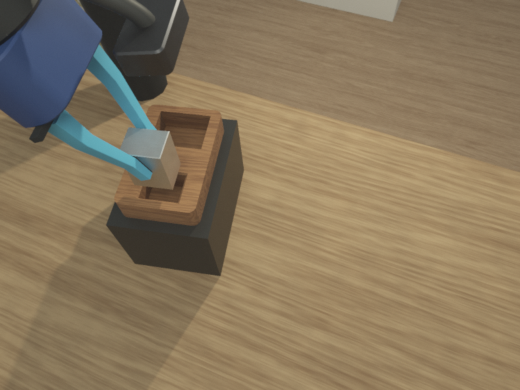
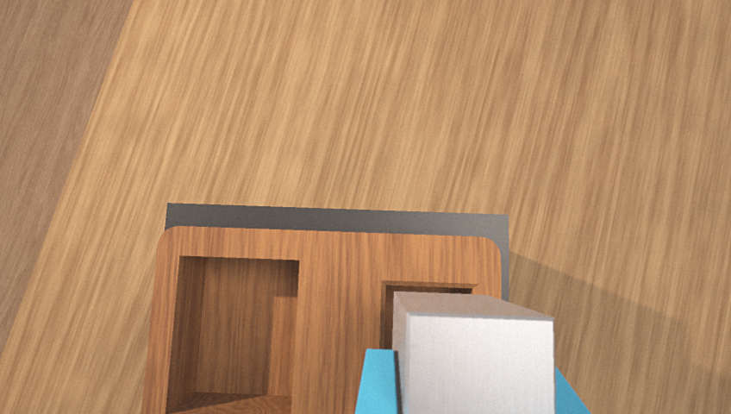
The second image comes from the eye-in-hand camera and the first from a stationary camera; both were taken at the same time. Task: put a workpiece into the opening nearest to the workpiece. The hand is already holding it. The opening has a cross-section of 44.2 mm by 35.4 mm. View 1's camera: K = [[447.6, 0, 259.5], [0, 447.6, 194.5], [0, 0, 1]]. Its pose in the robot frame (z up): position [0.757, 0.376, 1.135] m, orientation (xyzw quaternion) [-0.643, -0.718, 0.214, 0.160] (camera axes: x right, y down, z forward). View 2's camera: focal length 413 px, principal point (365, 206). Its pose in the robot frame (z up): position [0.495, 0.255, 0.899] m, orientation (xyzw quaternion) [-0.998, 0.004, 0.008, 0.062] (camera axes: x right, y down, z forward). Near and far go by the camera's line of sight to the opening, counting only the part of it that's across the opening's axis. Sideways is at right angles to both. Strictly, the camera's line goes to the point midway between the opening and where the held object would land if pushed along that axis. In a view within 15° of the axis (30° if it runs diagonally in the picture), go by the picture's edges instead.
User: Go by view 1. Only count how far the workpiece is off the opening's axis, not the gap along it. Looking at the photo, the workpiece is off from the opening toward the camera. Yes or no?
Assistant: Yes
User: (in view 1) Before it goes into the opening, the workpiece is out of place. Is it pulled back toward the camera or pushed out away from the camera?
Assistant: Pulled back
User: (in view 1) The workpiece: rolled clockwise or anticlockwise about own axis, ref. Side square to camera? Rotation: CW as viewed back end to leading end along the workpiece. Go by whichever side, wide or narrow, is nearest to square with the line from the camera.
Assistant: Clockwise
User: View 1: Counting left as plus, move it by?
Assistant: 0.8 mm
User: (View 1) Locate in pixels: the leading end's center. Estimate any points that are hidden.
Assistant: (158, 174)
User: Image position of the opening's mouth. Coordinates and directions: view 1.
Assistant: (162, 185)
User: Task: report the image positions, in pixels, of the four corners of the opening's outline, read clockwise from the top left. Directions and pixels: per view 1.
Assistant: (147, 169), (185, 174), (177, 202), (137, 197)
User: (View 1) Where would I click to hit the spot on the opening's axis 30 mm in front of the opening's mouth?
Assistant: (155, 170)
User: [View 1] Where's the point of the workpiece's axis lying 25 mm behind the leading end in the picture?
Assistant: (151, 160)
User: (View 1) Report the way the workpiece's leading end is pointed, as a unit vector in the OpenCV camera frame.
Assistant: [0.05, 0.51, 0.86]
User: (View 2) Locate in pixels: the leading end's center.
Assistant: (438, 353)
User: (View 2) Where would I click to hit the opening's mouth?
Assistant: (429, 343)
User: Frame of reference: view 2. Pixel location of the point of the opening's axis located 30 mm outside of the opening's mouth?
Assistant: (441, 362)
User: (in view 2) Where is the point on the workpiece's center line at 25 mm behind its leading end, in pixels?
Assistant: (453, 374)
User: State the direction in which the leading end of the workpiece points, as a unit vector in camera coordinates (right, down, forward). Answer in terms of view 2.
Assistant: [0.02, 0.12, 0.99]
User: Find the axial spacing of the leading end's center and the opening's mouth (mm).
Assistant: 22.3 mm
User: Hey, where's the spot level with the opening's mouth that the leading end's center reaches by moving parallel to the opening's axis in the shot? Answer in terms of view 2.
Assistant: (429, 340)
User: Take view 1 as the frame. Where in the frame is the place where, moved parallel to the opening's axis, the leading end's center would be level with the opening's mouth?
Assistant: (163, 186)
